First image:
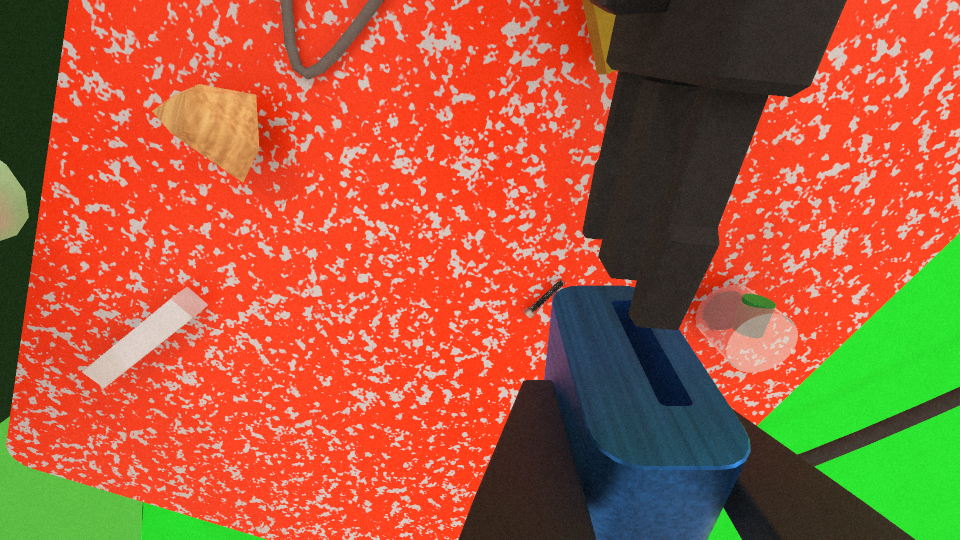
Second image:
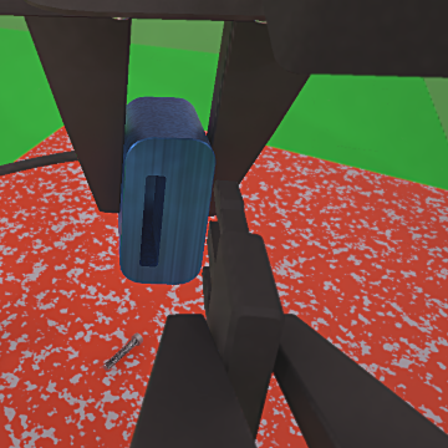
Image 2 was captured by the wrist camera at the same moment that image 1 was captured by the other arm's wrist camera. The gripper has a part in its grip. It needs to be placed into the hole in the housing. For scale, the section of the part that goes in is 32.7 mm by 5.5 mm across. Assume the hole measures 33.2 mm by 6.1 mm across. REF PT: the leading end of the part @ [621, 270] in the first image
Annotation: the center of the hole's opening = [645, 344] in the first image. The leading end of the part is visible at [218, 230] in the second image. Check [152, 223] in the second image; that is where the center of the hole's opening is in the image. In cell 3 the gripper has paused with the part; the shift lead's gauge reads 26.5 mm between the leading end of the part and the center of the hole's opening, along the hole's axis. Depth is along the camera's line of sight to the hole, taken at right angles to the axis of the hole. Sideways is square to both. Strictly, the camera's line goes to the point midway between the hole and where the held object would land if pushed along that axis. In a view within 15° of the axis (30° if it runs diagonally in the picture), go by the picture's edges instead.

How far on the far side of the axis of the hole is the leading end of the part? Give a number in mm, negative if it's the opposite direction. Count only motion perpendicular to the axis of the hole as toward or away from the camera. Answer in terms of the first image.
-19
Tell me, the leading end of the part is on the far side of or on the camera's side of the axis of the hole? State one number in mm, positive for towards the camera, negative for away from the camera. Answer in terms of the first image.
19
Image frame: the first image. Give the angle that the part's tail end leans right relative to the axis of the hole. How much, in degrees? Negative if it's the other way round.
4
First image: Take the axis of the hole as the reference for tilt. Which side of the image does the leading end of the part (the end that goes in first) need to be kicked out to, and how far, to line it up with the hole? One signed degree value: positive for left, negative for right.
-4°
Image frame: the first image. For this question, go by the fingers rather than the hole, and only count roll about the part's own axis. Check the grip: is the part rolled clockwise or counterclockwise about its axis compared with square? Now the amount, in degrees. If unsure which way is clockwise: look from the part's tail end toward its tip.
0°
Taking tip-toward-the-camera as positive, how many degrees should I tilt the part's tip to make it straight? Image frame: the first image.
-4 degrees
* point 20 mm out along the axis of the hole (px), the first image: [666, 261]
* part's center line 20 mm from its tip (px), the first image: [660, 132]
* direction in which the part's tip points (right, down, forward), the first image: [-0.09, 0.88, 0.47]
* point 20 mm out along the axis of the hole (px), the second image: [157, 261]
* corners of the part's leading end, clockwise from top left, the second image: [214, 179], [238, 181], [222, 277], [201, 275]
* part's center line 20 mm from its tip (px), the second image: [226, 282]
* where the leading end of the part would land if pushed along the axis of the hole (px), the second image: [202, 182]
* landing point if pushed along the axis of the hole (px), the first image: [596, 397]
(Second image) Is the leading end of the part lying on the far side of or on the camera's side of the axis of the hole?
camera's side
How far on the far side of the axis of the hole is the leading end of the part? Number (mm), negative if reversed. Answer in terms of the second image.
-10
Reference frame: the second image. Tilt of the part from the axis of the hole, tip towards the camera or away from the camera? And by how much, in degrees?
0°
